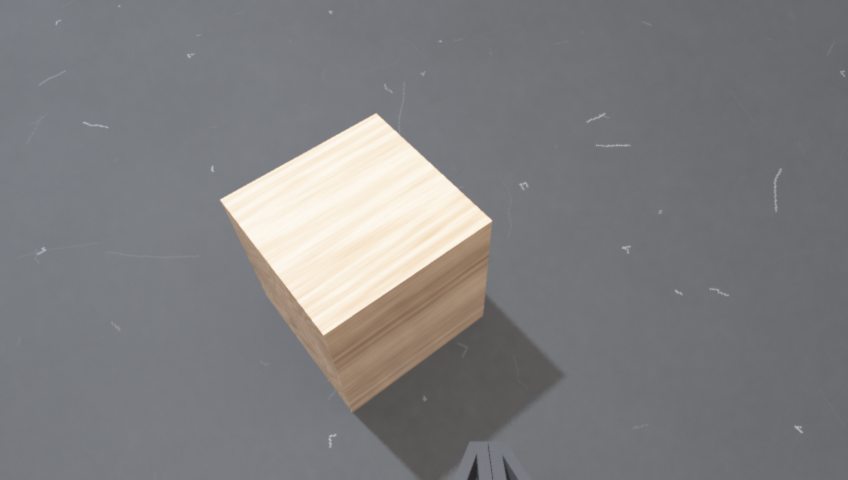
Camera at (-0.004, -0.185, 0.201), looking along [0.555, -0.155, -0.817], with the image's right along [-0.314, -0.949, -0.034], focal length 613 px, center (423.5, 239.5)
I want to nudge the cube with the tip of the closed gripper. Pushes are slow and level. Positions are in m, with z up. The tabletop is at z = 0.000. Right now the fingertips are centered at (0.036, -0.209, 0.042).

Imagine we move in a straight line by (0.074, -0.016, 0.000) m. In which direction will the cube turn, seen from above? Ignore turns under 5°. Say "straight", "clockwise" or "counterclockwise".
counterclockwise

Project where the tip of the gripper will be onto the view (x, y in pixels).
(449, 216)
